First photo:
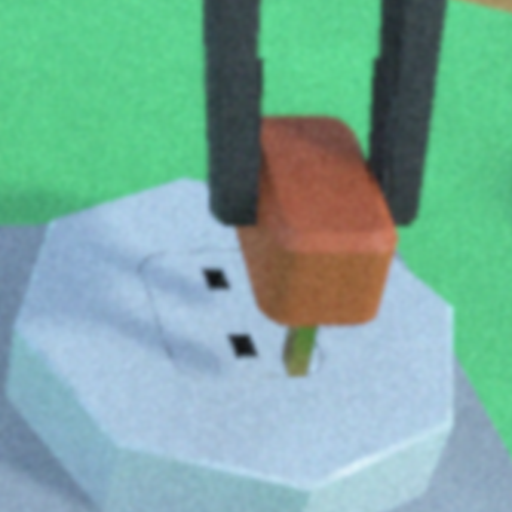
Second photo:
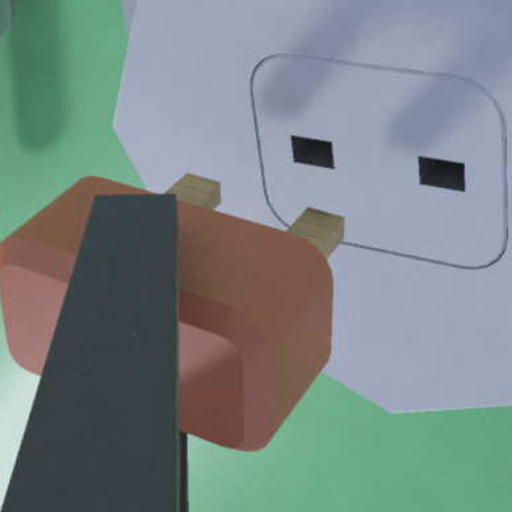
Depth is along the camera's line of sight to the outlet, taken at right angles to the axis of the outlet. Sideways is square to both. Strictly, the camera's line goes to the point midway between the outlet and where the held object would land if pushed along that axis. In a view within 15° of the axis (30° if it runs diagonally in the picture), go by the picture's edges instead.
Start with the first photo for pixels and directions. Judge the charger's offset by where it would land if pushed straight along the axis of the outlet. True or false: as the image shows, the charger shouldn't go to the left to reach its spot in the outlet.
False

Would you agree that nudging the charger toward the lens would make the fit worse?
Yes

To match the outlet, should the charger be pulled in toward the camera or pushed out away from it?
Pushed out

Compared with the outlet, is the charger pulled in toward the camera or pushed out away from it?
Pulled in

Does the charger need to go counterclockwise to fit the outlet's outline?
Yes

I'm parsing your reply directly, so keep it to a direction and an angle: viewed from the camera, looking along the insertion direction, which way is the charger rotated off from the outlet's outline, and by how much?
clockwise 6.0°

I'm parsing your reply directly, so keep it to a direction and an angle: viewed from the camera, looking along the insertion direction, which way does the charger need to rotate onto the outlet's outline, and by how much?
counterclockwise 6.0°

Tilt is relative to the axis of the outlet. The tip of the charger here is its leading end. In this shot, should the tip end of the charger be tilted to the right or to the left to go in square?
It should be tilted to the left.

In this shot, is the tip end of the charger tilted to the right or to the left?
It's tilted to the right.

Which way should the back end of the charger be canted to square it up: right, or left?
It should be canted right.
